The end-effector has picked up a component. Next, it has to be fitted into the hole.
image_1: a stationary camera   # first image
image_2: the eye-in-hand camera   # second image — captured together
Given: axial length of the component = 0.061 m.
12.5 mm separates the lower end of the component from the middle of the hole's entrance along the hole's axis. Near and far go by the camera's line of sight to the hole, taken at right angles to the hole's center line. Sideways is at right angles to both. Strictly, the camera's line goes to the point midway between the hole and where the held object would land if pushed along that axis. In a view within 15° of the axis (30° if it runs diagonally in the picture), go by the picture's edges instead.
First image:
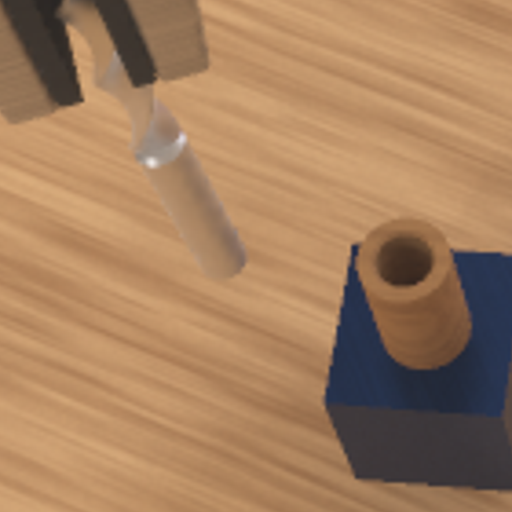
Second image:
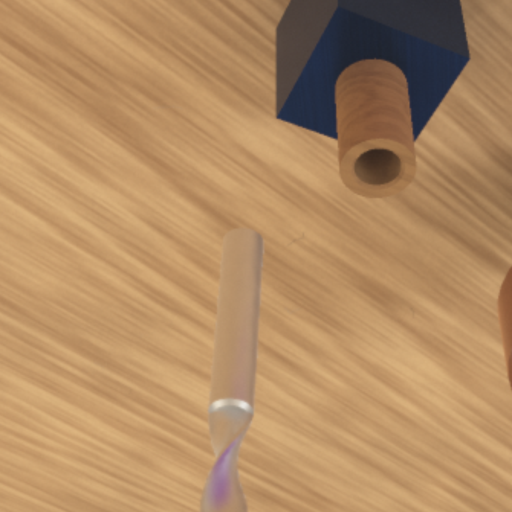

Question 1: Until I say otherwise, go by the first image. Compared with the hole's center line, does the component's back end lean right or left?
Left
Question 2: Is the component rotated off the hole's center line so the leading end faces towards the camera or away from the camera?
Away
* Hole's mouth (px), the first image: (403, 259)
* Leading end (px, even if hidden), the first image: (224, 259)
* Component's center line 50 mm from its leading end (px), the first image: (89, 20)
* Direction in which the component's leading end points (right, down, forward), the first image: [0.06, 0.40, 0.91]
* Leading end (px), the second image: (243, 239)
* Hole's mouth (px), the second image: (377, 169)
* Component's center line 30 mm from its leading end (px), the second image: (229, 436)
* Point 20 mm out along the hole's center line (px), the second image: (387, 278)
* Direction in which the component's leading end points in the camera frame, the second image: [0.02, -0.78, 0.62]
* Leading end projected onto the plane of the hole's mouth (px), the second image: (245, 173)
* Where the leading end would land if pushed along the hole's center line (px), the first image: (248, 312)
